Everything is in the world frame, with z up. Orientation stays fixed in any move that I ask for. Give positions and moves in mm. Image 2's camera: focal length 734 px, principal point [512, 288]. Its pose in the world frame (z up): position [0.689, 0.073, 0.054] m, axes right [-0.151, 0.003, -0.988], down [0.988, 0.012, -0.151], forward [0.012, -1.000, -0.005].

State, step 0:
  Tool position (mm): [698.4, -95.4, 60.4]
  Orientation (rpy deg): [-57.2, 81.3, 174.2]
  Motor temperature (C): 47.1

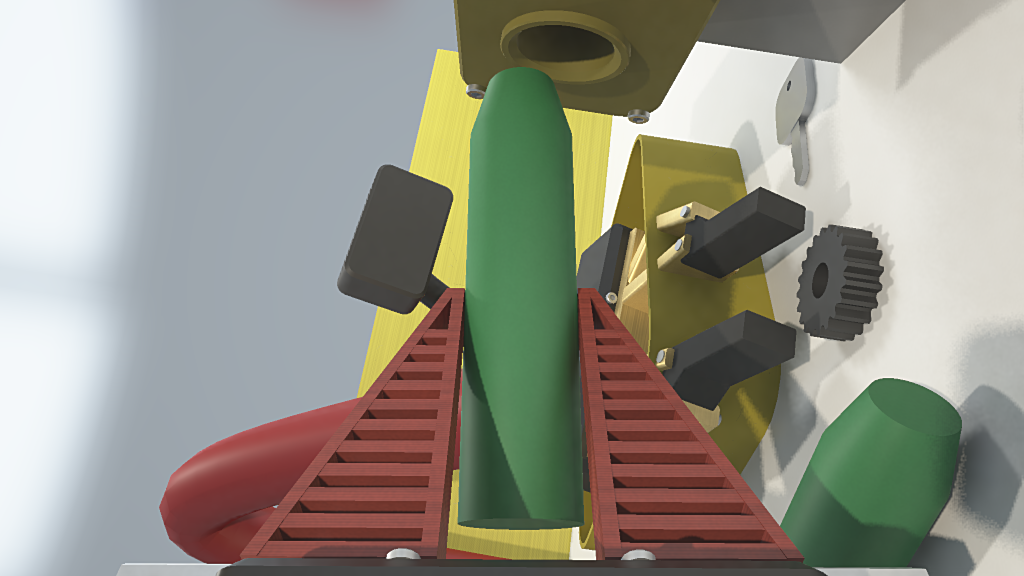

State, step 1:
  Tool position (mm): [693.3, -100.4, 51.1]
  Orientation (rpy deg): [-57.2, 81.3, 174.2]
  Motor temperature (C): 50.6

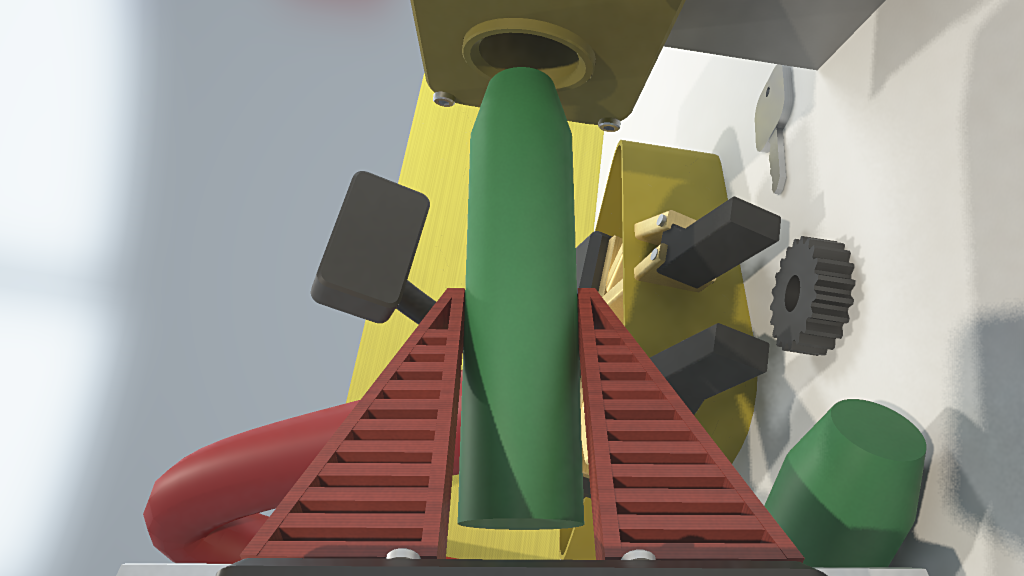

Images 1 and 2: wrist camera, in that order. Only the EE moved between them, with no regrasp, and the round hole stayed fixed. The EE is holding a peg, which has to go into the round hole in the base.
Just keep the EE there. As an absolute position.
[693.3, -100.4, 51.1]
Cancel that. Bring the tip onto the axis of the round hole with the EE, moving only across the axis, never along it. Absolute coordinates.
[692.6, -96.3, 50.4]
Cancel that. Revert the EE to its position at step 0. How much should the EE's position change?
[5.1, 5.0, 9.3]
